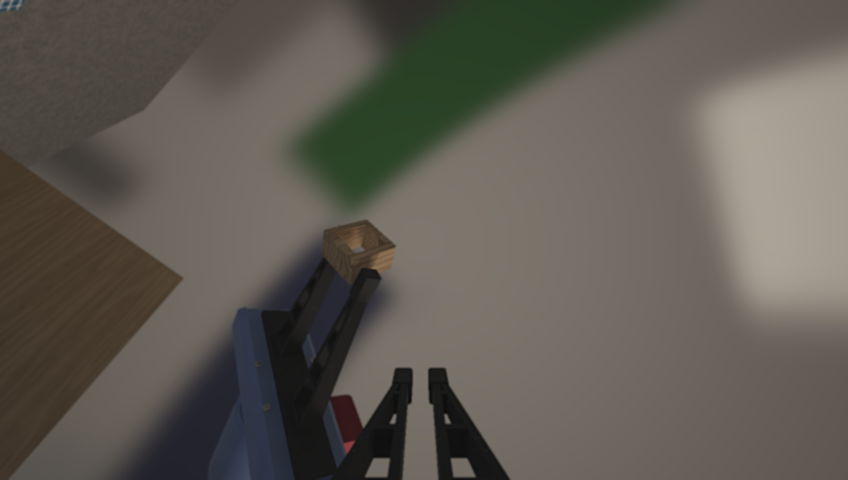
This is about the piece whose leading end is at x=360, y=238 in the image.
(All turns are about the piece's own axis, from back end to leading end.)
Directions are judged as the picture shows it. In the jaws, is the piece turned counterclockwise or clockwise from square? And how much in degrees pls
counterclockwise, 15°

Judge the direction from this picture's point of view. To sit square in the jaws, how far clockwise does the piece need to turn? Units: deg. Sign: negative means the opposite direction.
15
